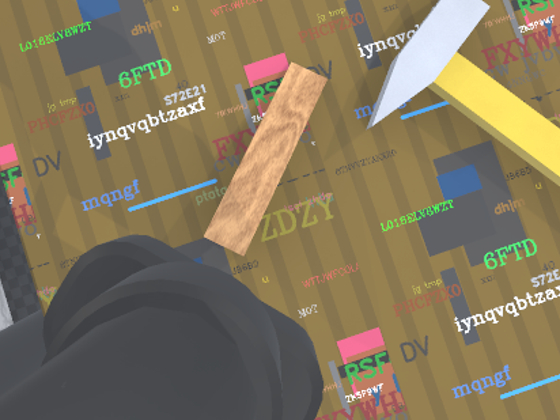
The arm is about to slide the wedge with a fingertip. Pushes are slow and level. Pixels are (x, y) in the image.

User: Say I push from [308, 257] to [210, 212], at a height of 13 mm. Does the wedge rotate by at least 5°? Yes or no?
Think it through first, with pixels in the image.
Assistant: In the image, it goes mostly left.
The center of mass is at [257, 179].
The push's line passes below the center of mass.
Pushing left, below the center of mass, turns it clockwise.
Answer: Yes
